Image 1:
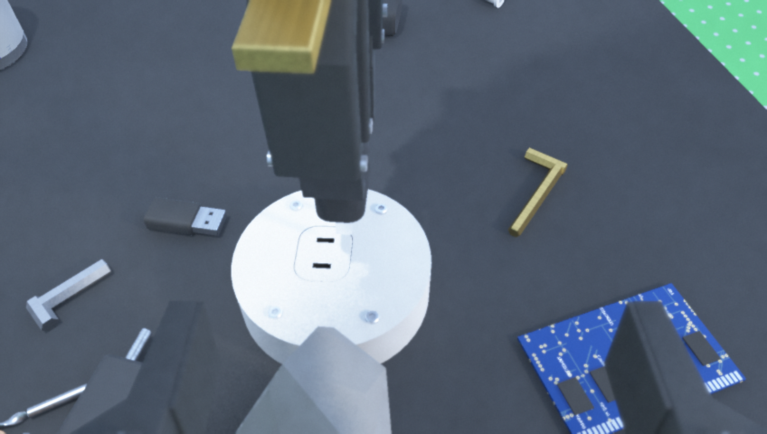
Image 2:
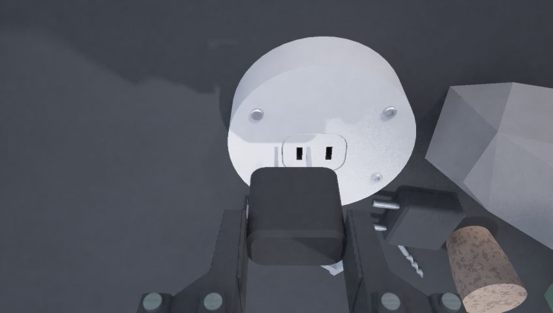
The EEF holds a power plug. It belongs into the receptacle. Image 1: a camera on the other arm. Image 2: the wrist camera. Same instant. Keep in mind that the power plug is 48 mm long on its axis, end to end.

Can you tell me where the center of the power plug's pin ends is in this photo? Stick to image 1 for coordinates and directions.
[346, 221]
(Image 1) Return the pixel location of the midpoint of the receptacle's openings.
[323, 252]
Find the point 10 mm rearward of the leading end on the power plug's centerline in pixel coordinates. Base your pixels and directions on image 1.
[344, 204]
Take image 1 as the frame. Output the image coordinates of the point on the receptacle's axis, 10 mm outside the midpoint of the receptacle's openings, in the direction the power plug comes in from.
[321, 237]
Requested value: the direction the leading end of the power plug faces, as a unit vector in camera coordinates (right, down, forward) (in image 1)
[0.01, 0.63, 0.77]
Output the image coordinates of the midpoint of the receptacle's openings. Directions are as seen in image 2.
[314, 153]
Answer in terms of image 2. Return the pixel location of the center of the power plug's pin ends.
[292, 152]
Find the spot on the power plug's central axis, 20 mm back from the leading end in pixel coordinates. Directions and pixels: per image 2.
[293, 188]
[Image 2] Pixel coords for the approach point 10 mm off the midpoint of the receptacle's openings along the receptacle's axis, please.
[315, 169]
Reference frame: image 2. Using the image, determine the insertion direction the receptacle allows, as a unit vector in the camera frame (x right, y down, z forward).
[0.00, -0.67, 0.75]
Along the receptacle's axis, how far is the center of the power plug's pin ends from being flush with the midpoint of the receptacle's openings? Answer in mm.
8.8 mm
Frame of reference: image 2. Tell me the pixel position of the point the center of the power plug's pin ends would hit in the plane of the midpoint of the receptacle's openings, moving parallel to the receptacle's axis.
[291, 138]
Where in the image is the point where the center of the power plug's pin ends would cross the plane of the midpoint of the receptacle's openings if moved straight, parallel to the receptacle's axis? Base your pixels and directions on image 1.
[347, 234]
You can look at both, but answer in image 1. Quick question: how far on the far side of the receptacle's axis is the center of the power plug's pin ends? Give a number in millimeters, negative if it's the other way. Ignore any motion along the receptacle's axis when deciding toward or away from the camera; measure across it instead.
7.9
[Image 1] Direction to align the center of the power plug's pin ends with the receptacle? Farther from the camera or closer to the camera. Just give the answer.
Closer
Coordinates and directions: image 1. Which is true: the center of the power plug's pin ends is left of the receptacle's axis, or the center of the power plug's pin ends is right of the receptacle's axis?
Right
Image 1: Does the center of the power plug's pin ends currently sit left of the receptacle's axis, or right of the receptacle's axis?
Right
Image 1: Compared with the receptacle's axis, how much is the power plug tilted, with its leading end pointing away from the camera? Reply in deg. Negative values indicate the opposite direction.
0
